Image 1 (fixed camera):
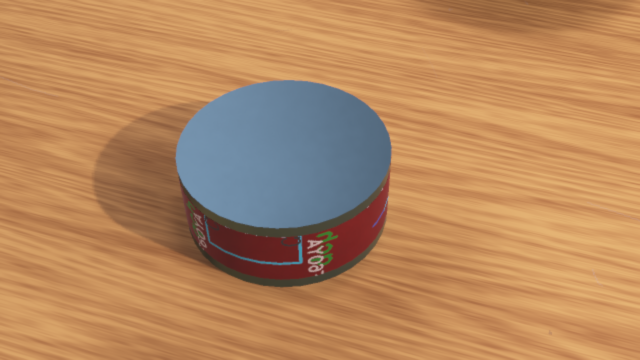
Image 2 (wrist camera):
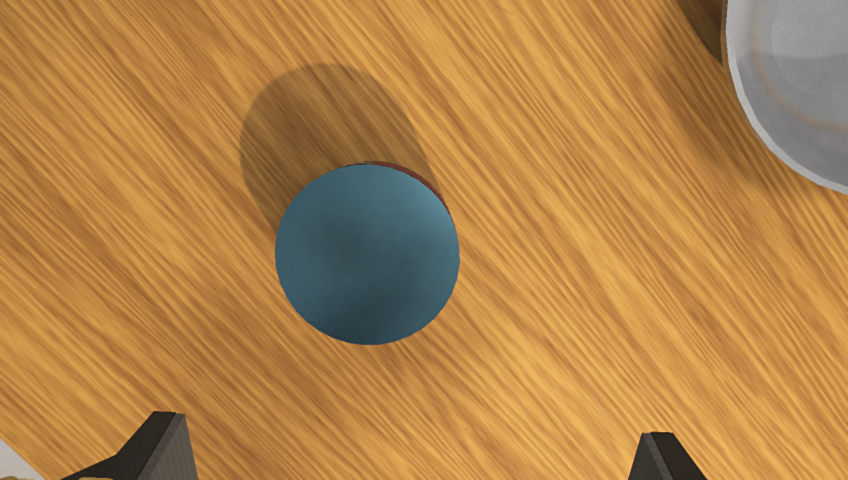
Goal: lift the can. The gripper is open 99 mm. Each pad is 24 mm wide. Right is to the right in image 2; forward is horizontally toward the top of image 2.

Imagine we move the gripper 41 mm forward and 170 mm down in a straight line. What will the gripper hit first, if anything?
The can
